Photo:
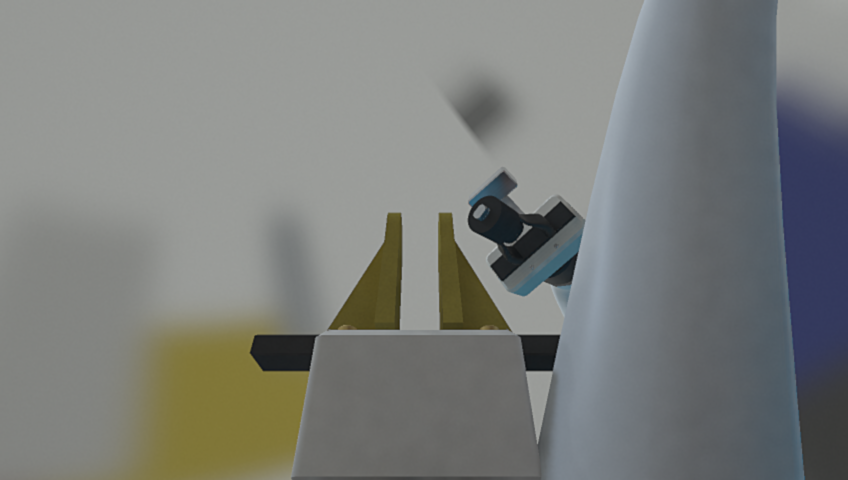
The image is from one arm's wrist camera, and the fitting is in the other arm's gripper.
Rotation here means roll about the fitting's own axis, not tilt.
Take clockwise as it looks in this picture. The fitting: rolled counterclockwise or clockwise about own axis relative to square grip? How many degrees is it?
counterclockwise, 10°

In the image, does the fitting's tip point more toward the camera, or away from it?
toward
